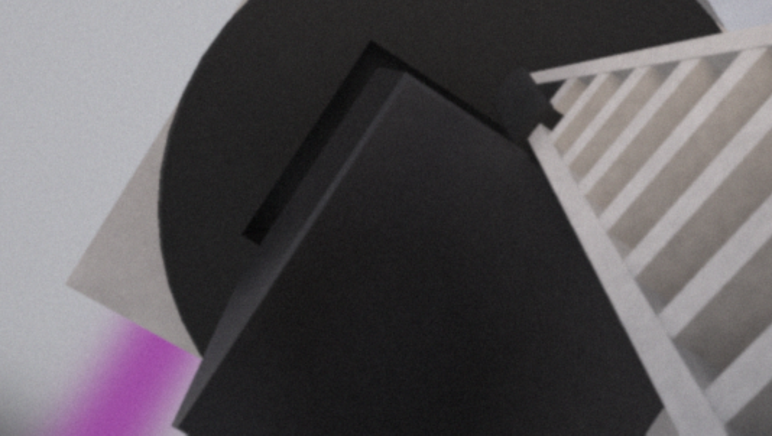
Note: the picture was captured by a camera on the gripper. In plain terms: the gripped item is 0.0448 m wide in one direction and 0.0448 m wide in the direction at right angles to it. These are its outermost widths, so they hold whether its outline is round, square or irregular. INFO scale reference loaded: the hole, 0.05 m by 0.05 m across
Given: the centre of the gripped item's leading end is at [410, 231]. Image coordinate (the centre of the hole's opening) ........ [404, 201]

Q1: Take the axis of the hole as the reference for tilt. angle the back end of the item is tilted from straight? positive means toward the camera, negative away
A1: +8°
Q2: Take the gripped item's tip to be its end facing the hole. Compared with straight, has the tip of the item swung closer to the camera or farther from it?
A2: farther
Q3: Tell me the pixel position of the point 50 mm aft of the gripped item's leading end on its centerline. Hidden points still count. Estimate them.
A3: [457, 344]
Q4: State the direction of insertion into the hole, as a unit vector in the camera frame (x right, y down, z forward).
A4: [-0.04, -0.20, 0.98]
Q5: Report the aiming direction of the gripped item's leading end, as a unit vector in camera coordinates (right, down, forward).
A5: [-0.07, -0.06, 1.00]
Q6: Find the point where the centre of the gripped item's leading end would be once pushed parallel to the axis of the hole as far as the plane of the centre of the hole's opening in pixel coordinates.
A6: [404, 201]
